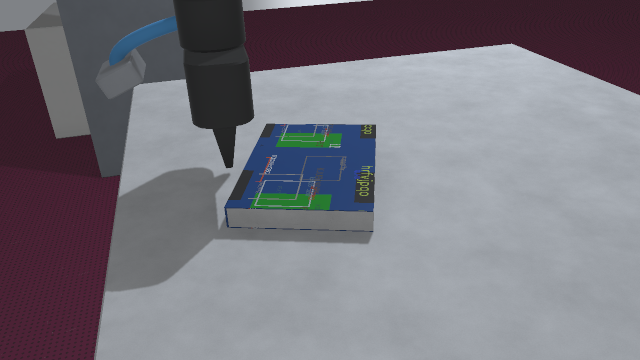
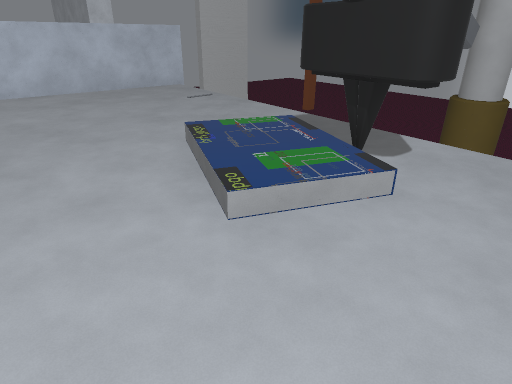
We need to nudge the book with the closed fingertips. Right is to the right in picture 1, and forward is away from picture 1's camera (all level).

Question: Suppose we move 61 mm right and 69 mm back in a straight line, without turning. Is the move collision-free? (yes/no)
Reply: no
